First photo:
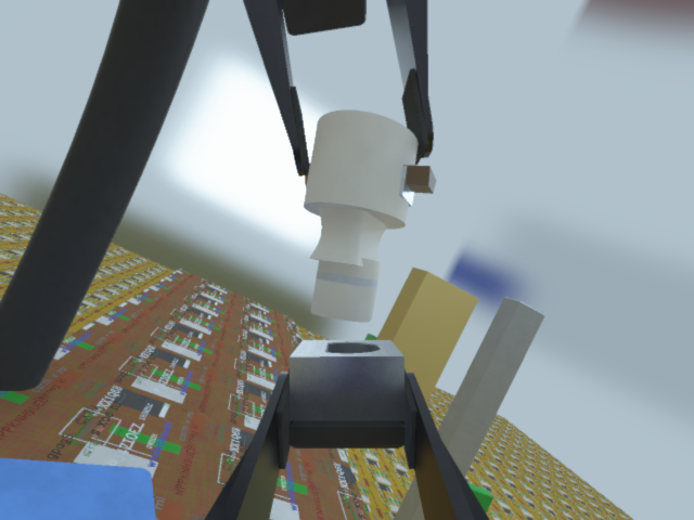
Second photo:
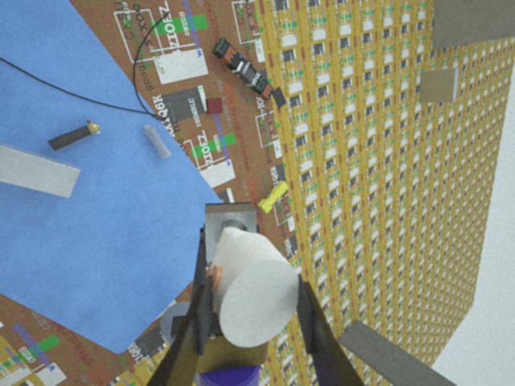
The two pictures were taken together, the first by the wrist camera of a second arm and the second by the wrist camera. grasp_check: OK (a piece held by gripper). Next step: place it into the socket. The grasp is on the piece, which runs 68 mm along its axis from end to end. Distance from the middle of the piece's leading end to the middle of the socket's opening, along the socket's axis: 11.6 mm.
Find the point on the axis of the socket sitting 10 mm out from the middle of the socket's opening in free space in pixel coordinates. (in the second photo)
(232, 241)

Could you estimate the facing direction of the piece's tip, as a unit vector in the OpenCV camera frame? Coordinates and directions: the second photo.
[-0.32, -0.24, 0.92]

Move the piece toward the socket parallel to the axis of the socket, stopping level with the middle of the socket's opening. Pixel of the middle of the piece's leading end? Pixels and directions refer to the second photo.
(227, 237)

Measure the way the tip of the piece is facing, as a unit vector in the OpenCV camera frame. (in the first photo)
[-0.16, 0.99, -0.04]

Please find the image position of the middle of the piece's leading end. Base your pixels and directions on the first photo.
(339, 315)

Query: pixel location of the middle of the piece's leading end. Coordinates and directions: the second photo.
(228, 243)

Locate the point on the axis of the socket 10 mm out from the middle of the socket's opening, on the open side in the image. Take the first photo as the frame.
(346, 320)

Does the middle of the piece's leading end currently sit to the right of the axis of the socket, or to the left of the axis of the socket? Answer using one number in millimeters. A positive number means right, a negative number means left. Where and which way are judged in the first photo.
-2.9

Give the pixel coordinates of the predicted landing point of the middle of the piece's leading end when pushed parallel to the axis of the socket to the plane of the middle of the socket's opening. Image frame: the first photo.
(339, 347)

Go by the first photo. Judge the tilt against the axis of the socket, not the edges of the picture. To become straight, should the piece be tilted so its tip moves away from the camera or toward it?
It should be tilted so its tip moves toward the camera.

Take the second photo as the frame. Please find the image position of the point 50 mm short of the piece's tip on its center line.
(249, 282)

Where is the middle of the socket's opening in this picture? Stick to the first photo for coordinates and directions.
(346, 347)

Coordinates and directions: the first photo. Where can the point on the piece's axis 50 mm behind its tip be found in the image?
(360, 185)

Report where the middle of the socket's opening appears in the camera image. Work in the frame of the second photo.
(231, 236)

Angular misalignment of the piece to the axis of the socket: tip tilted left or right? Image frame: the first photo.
Left

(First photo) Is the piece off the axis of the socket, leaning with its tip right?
No

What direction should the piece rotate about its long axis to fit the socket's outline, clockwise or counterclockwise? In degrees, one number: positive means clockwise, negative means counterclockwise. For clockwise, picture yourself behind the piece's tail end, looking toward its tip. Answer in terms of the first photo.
-21.3

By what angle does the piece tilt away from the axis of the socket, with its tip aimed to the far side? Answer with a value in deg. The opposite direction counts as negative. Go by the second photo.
-3.0
